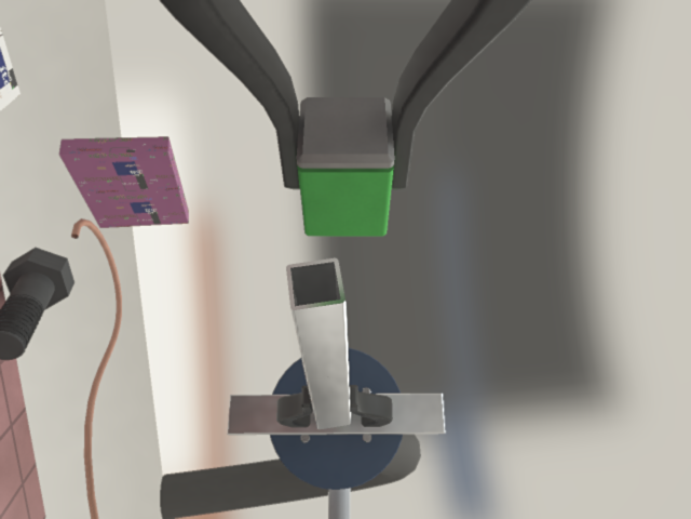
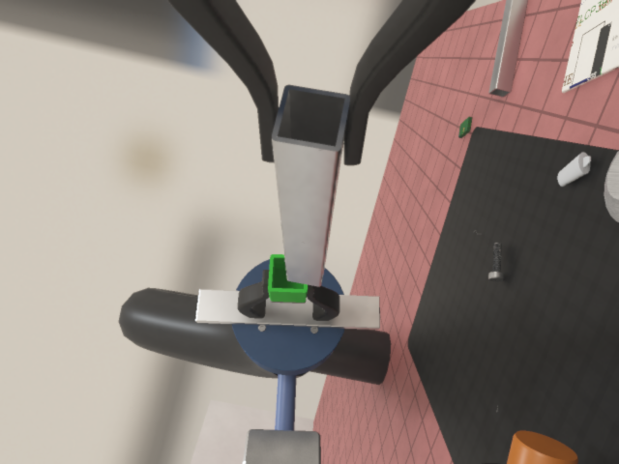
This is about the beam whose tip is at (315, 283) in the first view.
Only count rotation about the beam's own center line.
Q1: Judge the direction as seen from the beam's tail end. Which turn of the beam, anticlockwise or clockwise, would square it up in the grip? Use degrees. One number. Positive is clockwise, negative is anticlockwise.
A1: -9

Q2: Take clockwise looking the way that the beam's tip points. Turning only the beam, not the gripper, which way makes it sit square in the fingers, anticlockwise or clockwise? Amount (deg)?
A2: 9° anticlockwise

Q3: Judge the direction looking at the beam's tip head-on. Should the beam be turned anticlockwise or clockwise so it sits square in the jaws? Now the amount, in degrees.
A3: 9° clockwise

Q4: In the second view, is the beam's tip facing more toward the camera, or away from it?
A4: Away

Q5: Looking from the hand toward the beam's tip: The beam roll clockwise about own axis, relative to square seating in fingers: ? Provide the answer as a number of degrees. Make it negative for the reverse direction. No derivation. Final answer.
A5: 9
